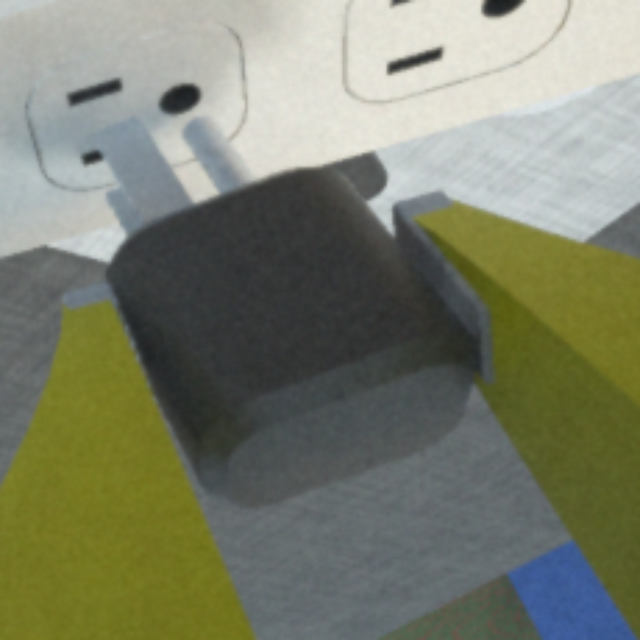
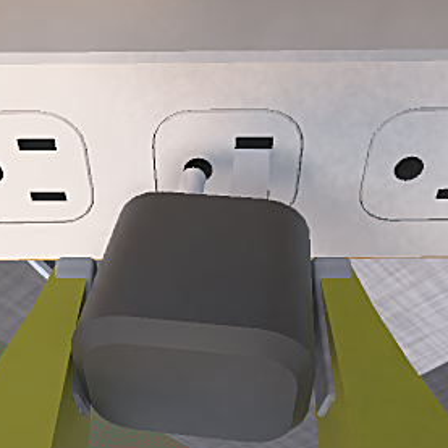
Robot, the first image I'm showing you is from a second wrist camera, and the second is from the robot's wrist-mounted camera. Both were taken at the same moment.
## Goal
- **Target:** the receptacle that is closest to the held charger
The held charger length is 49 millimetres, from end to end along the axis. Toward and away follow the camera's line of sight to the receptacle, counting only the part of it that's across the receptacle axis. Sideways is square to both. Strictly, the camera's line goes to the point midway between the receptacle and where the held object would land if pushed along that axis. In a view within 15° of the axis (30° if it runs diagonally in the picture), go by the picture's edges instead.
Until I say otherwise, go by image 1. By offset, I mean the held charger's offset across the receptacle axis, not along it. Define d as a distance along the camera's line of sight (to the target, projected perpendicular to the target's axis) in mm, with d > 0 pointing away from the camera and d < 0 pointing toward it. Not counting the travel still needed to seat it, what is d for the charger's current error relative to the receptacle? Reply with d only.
1.5

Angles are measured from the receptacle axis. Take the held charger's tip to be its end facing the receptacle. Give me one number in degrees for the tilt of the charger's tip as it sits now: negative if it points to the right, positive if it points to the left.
+6.8°

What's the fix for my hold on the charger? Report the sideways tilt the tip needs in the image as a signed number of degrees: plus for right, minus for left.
6.8°
